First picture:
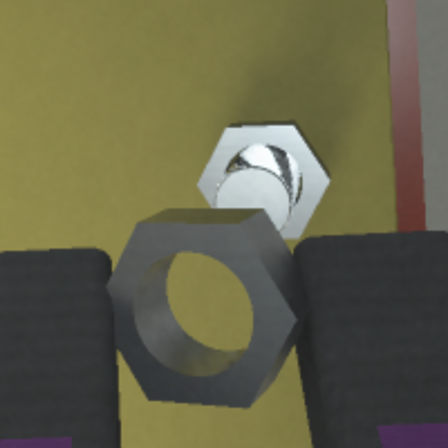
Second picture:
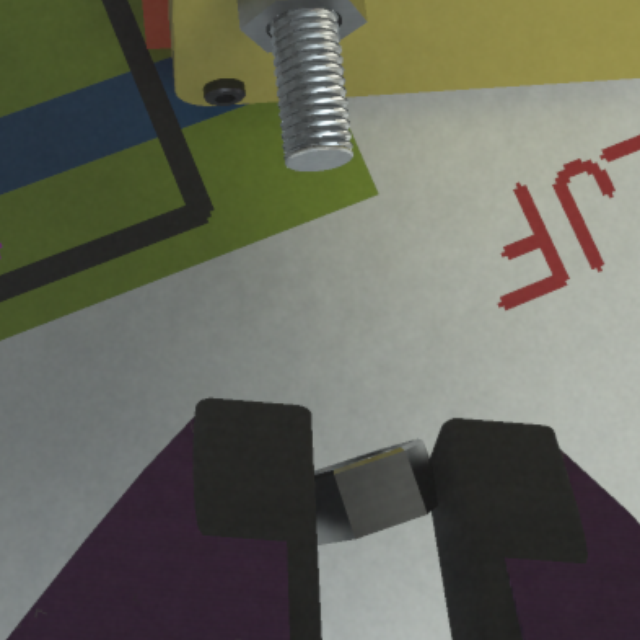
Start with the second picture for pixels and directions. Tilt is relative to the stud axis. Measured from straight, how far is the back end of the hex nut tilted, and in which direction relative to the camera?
2°, away from the camera
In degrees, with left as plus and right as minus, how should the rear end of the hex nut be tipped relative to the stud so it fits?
+13°
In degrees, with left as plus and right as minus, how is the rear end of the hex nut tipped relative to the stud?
-13°
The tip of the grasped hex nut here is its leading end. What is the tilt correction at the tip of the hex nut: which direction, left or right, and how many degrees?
Right, 13°
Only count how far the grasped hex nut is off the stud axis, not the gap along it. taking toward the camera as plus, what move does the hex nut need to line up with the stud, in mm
-1.2 mm
